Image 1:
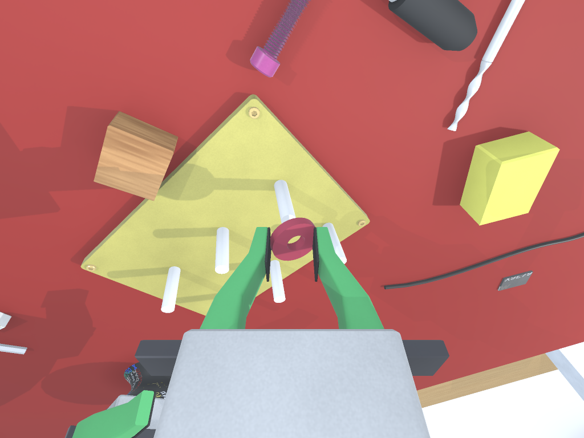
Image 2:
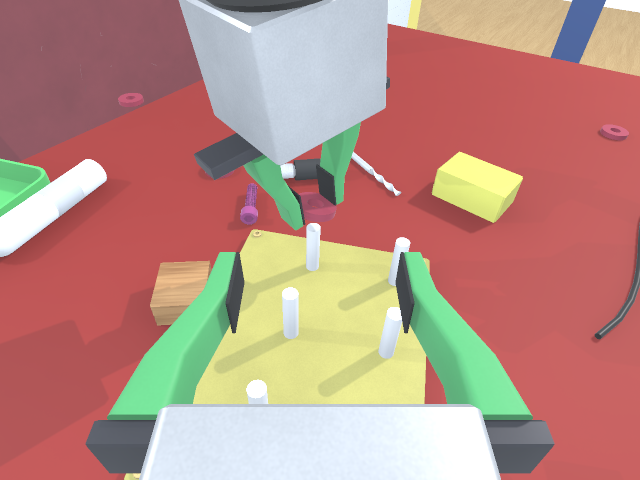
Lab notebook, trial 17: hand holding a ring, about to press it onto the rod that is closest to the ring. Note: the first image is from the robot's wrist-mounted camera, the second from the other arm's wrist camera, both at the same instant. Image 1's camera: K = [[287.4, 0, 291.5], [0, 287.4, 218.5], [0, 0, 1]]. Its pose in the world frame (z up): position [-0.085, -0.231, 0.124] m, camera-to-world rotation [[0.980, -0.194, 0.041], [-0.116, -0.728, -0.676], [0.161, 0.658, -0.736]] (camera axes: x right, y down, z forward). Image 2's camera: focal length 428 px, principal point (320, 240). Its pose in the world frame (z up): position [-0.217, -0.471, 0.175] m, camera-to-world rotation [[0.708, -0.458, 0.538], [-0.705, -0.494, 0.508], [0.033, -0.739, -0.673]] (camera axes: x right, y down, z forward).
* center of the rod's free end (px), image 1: (288, 220)
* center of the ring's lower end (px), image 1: (292, 236)
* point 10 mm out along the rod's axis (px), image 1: (291, 233)
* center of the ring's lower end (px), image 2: (313, 210)
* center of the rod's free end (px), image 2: (313, 227)
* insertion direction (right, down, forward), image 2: [-0.03, 0.74, 0.67]
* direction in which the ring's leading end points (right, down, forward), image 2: [-0.20, 0.81, 0.55]
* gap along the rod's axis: 12.5 mm
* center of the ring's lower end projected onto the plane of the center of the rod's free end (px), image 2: (313, 226)
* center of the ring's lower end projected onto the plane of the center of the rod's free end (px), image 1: (288, 220)

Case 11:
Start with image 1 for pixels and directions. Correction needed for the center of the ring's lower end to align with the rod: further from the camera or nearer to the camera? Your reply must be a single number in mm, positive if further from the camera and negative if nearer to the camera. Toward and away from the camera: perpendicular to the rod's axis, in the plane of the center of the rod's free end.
+0.3

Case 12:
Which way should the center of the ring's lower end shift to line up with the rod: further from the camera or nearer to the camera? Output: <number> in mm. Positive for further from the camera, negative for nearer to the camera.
+0.3

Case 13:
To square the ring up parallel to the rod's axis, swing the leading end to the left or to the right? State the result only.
right

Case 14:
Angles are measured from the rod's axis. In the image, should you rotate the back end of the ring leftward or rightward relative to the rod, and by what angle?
Leftward, 12°
